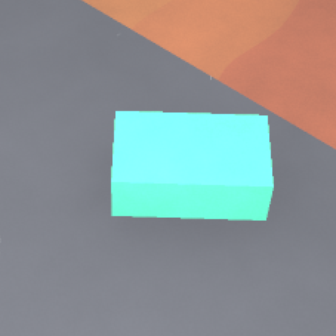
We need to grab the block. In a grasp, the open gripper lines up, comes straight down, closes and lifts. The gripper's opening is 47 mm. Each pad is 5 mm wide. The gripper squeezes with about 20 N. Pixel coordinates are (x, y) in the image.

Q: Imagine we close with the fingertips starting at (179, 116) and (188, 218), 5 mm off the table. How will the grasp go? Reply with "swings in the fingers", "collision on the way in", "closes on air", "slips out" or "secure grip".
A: secure grip
